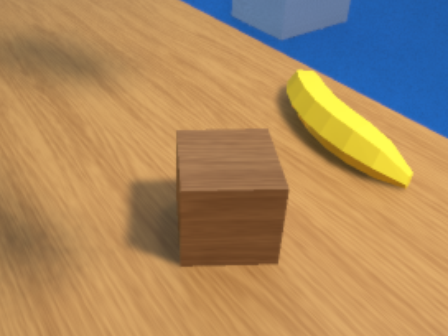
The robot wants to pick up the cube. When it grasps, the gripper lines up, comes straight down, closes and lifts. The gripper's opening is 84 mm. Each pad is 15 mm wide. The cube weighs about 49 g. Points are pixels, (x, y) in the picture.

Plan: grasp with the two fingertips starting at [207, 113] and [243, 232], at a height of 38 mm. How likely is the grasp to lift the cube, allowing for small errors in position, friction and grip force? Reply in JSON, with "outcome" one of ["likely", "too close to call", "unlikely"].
{"outcome": "likely"}
